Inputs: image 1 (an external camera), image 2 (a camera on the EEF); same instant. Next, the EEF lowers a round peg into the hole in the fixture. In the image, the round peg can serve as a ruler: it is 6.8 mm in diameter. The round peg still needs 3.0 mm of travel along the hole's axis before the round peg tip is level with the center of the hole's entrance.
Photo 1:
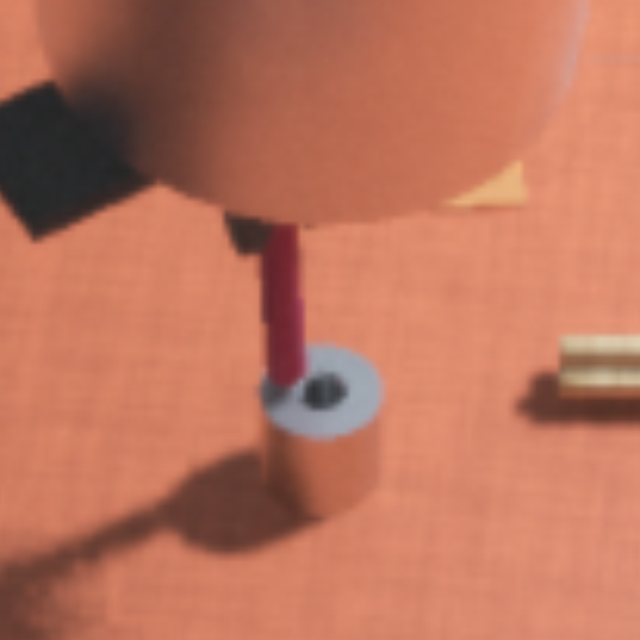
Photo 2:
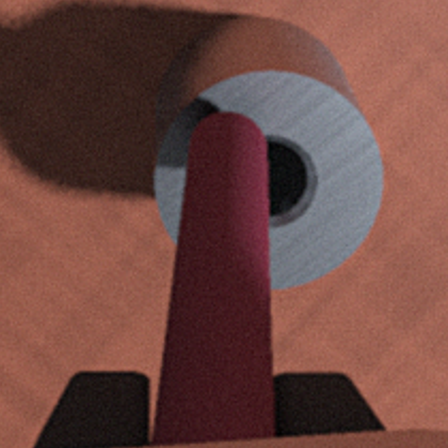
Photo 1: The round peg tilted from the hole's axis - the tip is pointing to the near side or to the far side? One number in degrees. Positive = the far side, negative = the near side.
3

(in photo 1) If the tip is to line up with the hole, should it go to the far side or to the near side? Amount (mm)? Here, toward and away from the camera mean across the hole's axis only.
near side, 1 mm

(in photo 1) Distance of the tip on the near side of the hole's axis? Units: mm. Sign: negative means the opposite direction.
-1

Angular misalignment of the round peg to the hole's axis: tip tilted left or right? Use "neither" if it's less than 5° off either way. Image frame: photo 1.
neither

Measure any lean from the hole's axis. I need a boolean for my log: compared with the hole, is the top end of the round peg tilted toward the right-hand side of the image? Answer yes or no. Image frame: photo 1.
no

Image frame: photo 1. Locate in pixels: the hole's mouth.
[320, 390]

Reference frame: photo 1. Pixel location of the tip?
[286, 372]

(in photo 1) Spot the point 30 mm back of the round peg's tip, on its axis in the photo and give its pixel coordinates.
[278, 253]

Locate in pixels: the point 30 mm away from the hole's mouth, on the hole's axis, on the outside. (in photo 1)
[321, 264]

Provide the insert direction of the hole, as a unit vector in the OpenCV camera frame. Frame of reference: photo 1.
[-0.01, 0.62, 0.79]

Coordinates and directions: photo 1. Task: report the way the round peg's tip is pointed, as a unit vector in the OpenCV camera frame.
[0.03, 0.57, 0.82]

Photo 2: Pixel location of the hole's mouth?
[269, 182]

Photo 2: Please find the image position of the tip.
[228, 147]

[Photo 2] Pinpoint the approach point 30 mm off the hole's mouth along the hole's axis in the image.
[303, 343]

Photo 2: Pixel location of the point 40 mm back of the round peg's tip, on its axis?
[215, 399]

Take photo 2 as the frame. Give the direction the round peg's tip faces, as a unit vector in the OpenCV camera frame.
[0.06, -0.20, 0.98]

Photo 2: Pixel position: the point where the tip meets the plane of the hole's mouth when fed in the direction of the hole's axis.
[226, 135]

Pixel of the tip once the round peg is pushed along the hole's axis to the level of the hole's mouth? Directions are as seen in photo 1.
[286, 384]
